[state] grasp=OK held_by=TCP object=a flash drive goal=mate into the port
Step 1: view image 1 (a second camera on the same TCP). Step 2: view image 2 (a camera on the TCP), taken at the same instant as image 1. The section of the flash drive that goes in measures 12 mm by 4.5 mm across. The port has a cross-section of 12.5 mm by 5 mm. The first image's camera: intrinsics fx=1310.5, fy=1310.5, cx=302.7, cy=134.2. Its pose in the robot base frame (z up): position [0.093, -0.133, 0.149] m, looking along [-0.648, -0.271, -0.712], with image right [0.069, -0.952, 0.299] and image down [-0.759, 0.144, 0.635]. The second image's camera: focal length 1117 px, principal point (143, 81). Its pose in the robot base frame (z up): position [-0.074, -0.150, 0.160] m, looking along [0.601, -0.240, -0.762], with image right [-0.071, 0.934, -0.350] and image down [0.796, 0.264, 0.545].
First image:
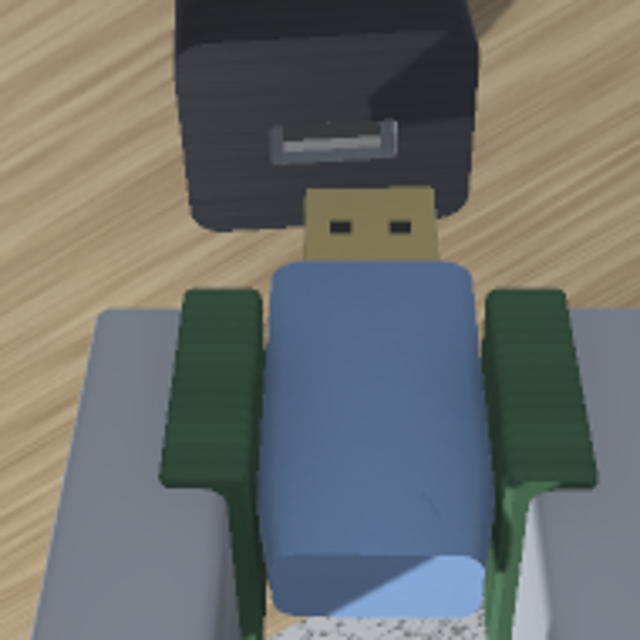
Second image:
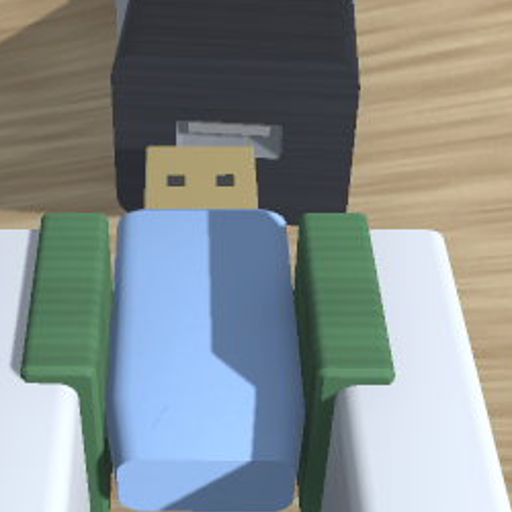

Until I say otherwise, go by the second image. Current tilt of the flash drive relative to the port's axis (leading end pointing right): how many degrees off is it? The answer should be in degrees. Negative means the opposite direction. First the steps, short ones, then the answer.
Leading end at (199, 159)
30 mm back along its center line: (204, 381)
If it were straight, that would be at (176, 367)
The difference has a component of 29.3 px right
At about 10.95 px/mm, that's 29.3 / 10.95 = 2.7 mm
Its rear end leans asin(2.7 / 30) = 5° that way, so its leading end points left
Answer: -5

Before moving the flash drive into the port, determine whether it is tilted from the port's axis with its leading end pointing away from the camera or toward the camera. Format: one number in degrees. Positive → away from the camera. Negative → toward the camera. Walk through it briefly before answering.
If it were straight, the flash drive would be seen about 39° from end-on
It's seen about 43° from end-on
Its rear end leans 43 - 39 = 4° away from the camera, so its leading end points toward the camera
Answer: -4

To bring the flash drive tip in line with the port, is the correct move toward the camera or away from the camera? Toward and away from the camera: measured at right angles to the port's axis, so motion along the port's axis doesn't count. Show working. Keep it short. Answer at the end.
The second image: leading end at (199, 159), port at (228, 139)
The first image: leading end at (369, 204), port at (333, 142)
Let g be the gap along the axis, d the offset away from the second image's camera, and s the offset to the right in the second image
s ≈ -3.1 mm
In the second image it looks 2.6 mm out along the axis: 0.62 g + 0.79 d + 0.01 s = 2.6
In the first image it looks 6.2 mm out along the axis: 0.68 g - 0.73 d - 0.1 s = 6.2
Solving: g = 6.6 mm, d = -1.9 mm
Answer: Away
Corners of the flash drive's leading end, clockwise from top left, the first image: (305, 186), (433, 185), (432, 221), (307, 221)
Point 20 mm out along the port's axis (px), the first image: (351, 298)
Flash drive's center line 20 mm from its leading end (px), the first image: (372, 364)
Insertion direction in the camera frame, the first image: [-0.06, -0.67, 0.74]
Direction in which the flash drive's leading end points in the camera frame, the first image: [0.03, -0.62, 0.78]
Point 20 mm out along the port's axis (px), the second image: (218, 257)
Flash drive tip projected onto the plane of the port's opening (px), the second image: (204, 124)
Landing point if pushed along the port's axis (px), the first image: (363, 156)
